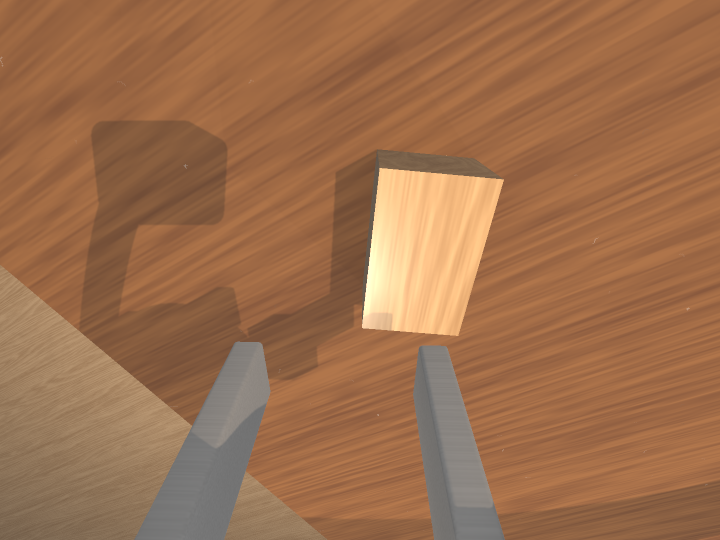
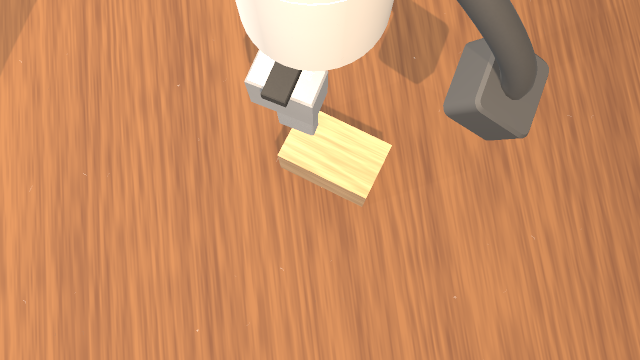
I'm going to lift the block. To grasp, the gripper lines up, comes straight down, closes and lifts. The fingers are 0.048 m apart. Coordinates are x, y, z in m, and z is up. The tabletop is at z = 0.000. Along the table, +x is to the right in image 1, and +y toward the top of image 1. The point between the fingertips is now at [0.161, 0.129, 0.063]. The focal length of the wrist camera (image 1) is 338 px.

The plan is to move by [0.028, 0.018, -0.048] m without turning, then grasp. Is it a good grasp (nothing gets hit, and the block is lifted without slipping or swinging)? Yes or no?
Yes
